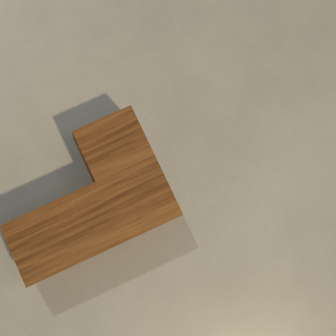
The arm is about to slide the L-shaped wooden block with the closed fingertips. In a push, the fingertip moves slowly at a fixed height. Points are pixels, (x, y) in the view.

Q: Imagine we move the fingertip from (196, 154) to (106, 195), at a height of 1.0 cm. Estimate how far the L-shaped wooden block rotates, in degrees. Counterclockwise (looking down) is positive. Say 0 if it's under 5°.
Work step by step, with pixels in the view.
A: In the view, it goes mostly left.
The center of mass is at (96, 201).
The push's line passes through the center of mass.
Pushing left, through the center of mass, slides it with almost no turn.
Answer: 0
